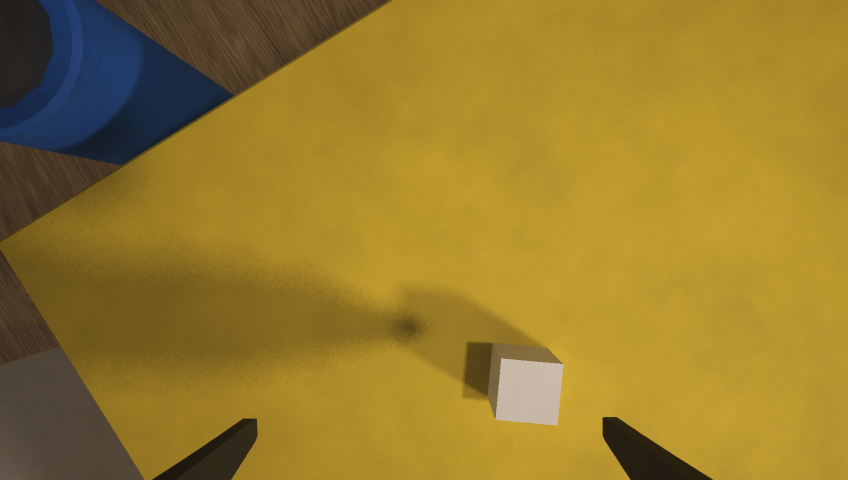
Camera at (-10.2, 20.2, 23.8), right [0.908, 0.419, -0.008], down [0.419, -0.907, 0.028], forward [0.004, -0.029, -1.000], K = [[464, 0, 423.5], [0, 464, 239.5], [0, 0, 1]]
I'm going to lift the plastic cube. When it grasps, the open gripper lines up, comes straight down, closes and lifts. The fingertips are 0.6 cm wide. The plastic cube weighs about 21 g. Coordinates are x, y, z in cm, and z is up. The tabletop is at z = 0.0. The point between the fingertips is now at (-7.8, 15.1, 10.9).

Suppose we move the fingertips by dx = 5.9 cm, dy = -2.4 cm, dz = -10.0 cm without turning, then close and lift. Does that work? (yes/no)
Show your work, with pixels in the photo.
Open fingertips: (419, 434) and (614, 433)
Their height above the table: 1.0 cm
Way in: clear.
Between the pads: nothing. They close 0.9 cm to the side of it.
Answer: no
